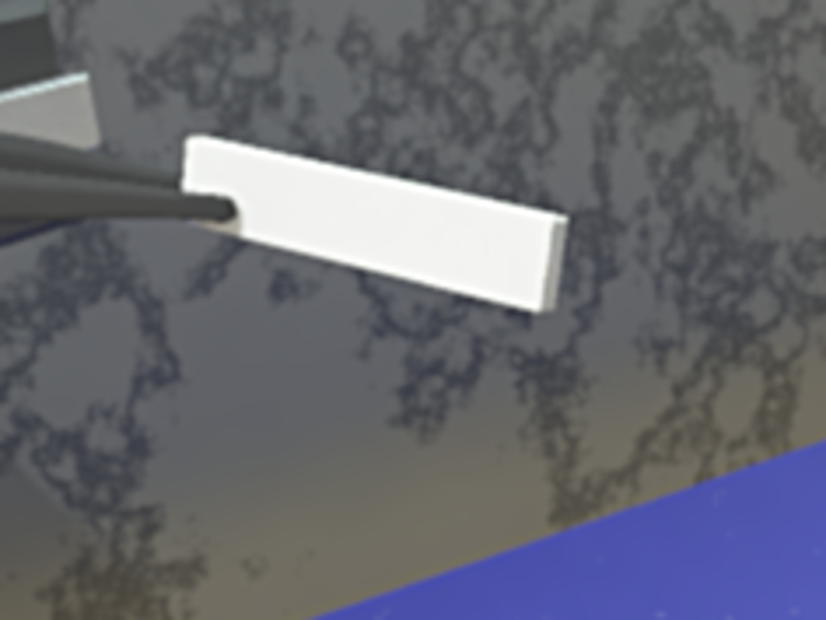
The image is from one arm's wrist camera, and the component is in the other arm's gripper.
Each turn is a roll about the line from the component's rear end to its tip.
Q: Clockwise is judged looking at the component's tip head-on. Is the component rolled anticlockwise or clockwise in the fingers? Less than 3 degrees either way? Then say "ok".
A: Clockwise
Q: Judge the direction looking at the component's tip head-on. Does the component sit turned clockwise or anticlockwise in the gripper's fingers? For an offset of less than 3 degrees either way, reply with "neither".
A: Clockwise
